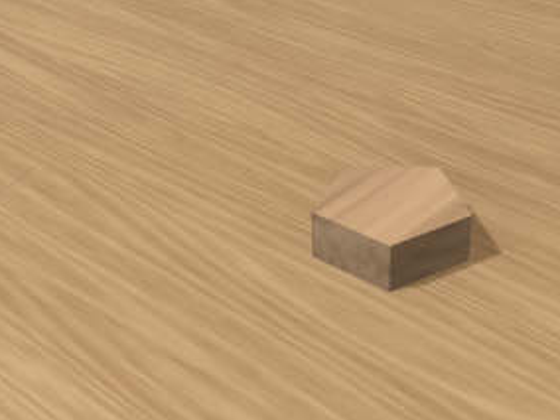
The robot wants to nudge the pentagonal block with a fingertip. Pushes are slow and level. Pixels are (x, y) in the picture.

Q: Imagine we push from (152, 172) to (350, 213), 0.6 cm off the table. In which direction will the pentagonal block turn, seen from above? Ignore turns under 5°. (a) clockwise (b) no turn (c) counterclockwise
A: b
